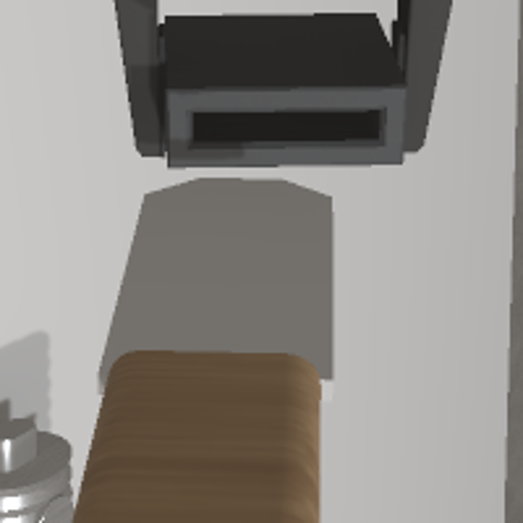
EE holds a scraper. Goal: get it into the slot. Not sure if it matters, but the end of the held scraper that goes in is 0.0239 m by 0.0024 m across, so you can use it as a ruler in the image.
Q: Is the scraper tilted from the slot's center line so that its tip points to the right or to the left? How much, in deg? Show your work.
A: Tip at (240, 182)
50 mm back along its center line: (220, 344)
If it were straight, that would be at (261, 338)
The difference has a component of 41.1 px to the left
At about 9.37 px/mm, that's 41.1 / 9.37 = 4.4 mm
Its rear end leans asin(4.4 / 50) = 5° that way, so its tip points to the right
Final answer: Right, 5°

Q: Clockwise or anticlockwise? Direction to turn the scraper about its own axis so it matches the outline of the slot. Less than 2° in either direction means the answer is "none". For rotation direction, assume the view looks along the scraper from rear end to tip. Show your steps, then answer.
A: Across its tip, its midline runs from (200, 182) to (281, 183)
Matched to the slot, that would run from (200, 182) to (281, 183)
So it's rolled about 0°
Final answer: none

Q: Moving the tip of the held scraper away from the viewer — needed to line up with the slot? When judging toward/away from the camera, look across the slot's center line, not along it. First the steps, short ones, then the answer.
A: Tip at (240, 182), slot at (286, 128)
Gap along the axis ≈ 11.3 mm
Pushed straight in, it lands at (237, 155)
Its miss has a component of 17.2 px away from the viewer
Scale that way ≈ 7.16 px/mm
Offset = 17.2 / 7.16 = 2.4 mm
Final answer: No
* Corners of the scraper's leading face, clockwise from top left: (200, 177), (281, 179), (281, 187), (200, 186)
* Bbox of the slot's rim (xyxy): [191, 111, 381, 144]
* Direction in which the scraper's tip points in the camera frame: [0.08, -0.53, 0.84]
